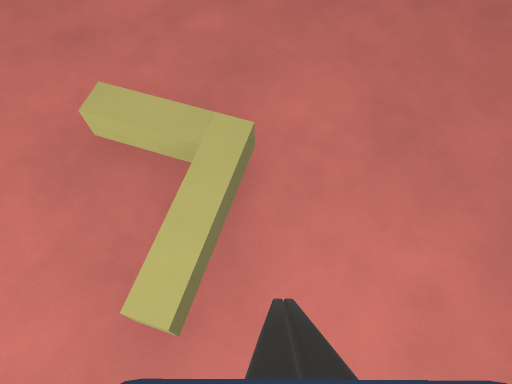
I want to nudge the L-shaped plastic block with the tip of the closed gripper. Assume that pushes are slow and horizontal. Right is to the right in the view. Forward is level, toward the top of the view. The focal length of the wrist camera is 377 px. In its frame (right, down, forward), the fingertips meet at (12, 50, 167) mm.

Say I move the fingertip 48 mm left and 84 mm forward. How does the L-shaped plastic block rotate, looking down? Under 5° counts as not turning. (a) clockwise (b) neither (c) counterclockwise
c
